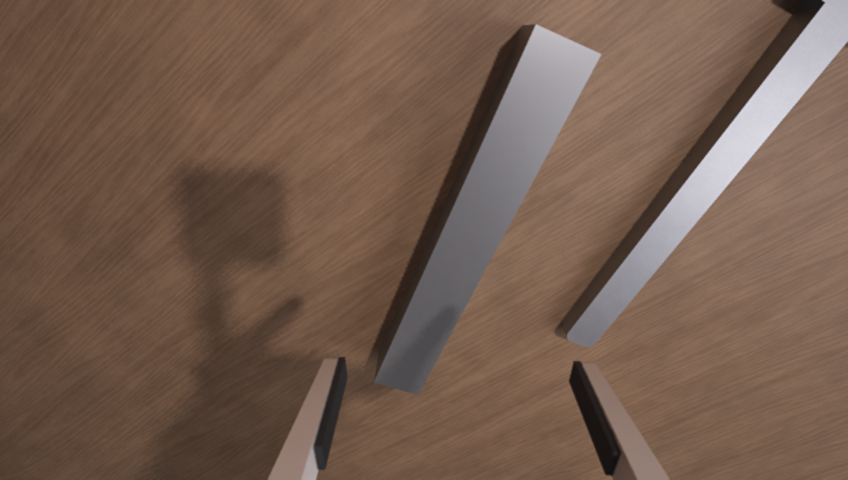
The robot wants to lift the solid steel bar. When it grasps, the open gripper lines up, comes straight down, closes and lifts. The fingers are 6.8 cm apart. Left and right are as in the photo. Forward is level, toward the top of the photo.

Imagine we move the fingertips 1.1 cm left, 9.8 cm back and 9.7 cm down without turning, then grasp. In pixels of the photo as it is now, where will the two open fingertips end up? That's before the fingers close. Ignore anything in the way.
(372, 366) and (479, 368)

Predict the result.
It swings in the fingers, since they grip too far from its center of mass.
